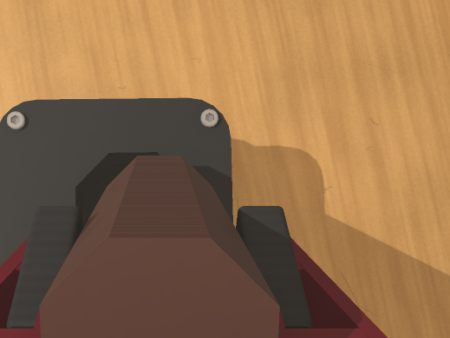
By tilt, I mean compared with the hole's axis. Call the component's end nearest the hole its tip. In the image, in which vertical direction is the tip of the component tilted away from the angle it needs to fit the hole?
Up
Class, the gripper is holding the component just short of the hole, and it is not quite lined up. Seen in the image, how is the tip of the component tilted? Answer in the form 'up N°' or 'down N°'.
up 15°
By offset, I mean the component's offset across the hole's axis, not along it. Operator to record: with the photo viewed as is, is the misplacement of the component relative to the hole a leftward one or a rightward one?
Rightward
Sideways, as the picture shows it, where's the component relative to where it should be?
Too far right
